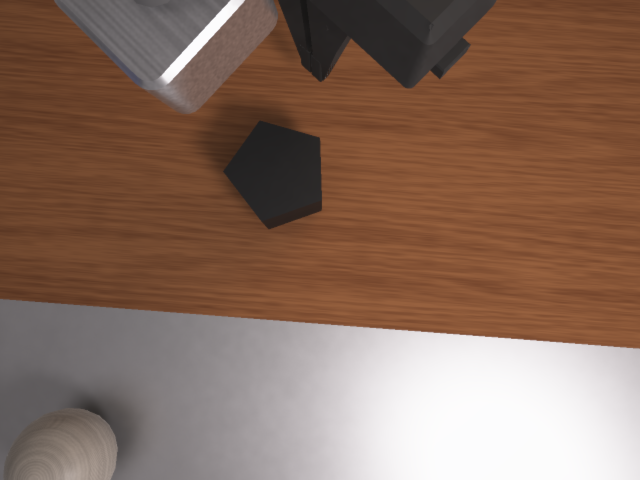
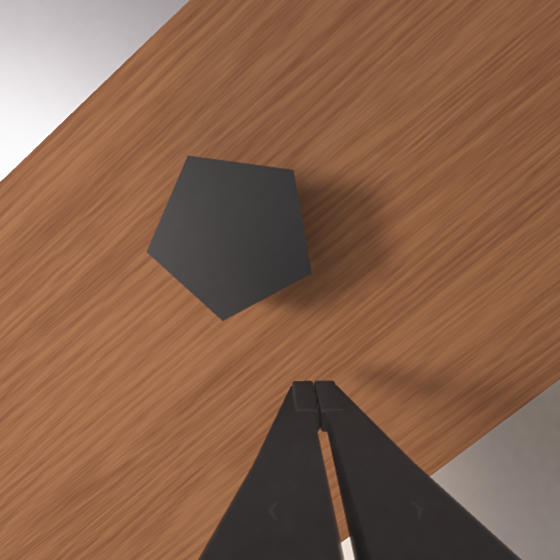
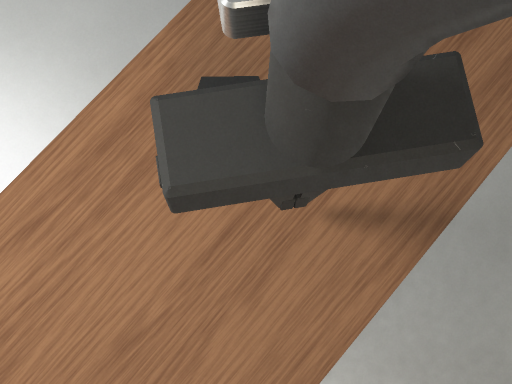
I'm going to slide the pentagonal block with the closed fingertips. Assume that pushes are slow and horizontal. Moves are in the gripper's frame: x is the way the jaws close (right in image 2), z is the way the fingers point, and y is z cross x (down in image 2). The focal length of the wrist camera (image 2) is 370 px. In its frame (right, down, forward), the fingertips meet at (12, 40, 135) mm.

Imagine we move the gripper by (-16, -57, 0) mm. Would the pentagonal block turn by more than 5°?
Yes

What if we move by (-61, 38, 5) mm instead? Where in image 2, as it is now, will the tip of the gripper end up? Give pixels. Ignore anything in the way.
(157, 477)

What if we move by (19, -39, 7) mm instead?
(363, 280)
